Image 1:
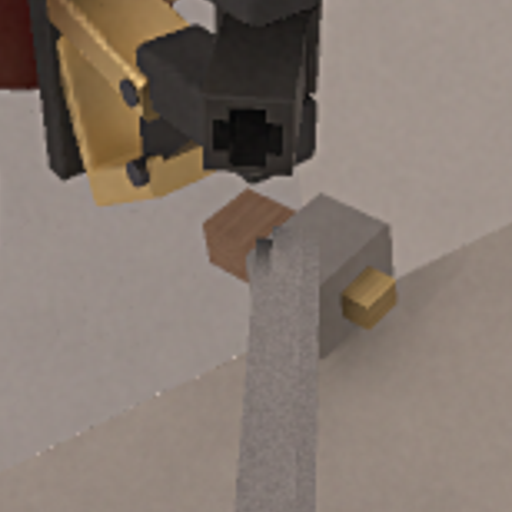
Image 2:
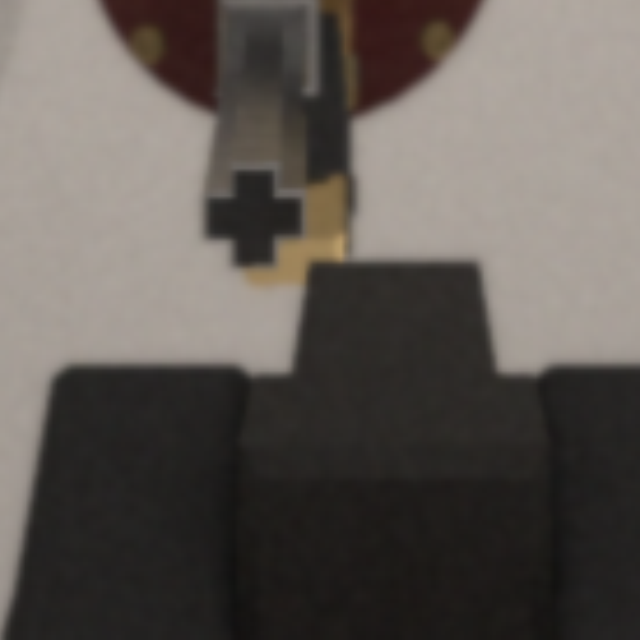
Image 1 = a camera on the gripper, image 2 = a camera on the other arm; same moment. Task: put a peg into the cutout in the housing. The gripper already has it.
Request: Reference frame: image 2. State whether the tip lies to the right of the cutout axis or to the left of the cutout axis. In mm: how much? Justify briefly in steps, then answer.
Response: Tip at [254, 217], cutout at [394, 349]
Gap along the axis ≈ 7.7 mm
Pushed straight in, it lands at [242, 255]
Its miss has a component of 162.8 px left
Scale that way ≈ 15.82 px/mm
Offset = 162.8 / 15.82 = 10.3 mm
=> 10.3 mm left

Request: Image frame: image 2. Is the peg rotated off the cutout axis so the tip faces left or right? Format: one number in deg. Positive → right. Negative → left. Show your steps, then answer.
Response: Tip at [254, 217]
50 mm back along its center line: [267, 38]
If it were straight, that would be at [299, 65]
The difference has a component of 35.5 px left
At about 9.8 px/mm, that's 35.5 / 9.8 = 3.6 mm
Its back end leans asin(3.6 / 50) = 4° that way, so its tip points right
=> 4

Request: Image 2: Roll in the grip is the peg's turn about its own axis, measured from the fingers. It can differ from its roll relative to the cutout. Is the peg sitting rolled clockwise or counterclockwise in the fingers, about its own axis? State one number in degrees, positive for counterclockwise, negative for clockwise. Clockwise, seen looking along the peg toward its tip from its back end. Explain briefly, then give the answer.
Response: Across its tip, its midline runs from [201, 219] to [306, 216]
Square in the fingers, that would run from [201, 219] to [306, 216]
So it's rolled about 0°
=> 0

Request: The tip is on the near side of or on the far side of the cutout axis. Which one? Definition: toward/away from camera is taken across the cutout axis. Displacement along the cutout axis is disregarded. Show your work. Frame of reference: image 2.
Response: Image 2: tip at [254, 217], cutout at [394, 349]
Image 1: tip at [287, 247], cutout at [247, 137]
Let g be the gap along the axis, d the offset away from image 2's camera, and s the offset to the right in image 2
s ≈ -10.3 mm
In image 2 it looks 7.9 mm out along the axis: 0.35 g - 0.93 d - 0.13 s = 7.9
In image 1 it looks 11.4 mm out along the axis: 0.57 g + 0.25 d - 0.78 s = 11.4
Solving: g = 7.7 mm, d = -4.1 mm
=> Near side

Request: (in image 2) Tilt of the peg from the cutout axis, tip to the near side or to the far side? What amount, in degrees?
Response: 3° to the far side
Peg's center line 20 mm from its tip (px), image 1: [281, 387]
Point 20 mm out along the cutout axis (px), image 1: [223, 249]
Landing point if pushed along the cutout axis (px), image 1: [293, 206]
